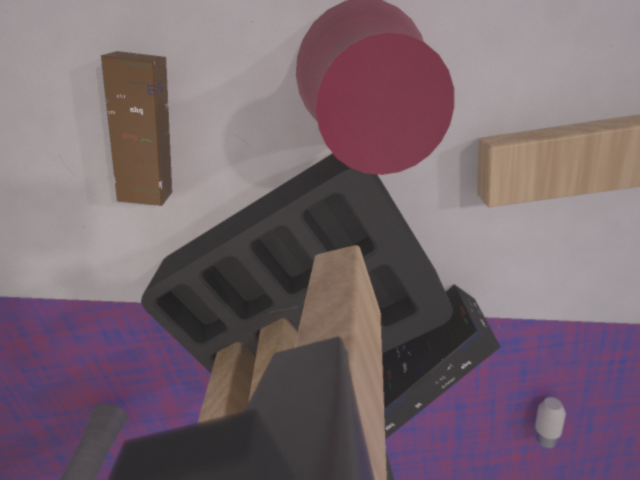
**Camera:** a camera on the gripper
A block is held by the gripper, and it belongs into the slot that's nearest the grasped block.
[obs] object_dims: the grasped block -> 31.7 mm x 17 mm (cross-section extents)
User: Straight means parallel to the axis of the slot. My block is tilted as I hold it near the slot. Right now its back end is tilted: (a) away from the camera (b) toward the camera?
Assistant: b
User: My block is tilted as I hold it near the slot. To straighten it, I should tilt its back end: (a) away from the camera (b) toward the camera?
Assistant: a
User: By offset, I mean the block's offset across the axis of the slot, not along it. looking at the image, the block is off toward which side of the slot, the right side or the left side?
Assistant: the right side
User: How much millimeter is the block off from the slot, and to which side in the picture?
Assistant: 1.2 mm to the right
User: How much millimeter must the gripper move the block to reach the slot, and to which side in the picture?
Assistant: 1.2 mm to the left
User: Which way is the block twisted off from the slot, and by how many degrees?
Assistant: Clockwise, 14°
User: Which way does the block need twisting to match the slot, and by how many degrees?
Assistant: Counterclockwise, 14°
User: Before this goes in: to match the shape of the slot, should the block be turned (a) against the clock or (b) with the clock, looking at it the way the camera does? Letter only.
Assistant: a
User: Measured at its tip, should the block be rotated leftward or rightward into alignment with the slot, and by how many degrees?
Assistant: Leftward, 6°
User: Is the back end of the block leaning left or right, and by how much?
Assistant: Left, 6°
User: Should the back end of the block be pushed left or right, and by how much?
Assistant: Right, 6°
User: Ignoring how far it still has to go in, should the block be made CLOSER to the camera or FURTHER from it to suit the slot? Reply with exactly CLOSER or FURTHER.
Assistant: FURTHER
